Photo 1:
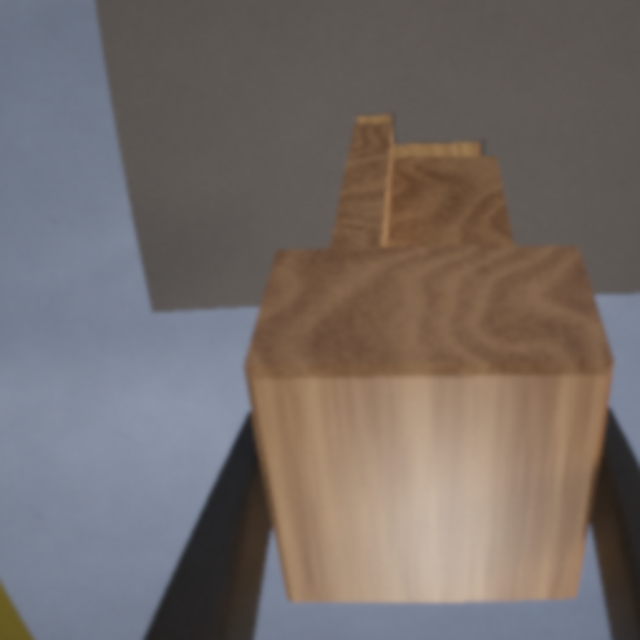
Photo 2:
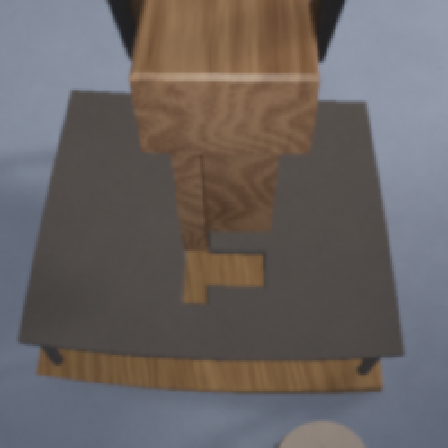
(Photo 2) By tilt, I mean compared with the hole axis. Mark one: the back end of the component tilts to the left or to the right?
left
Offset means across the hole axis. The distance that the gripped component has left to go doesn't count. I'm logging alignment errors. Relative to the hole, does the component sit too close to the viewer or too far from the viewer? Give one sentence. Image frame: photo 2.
It sits too far from the viewer.
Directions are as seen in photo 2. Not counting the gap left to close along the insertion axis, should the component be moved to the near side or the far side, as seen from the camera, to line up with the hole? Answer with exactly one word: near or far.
near
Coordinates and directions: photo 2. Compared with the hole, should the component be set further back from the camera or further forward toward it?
Further forward
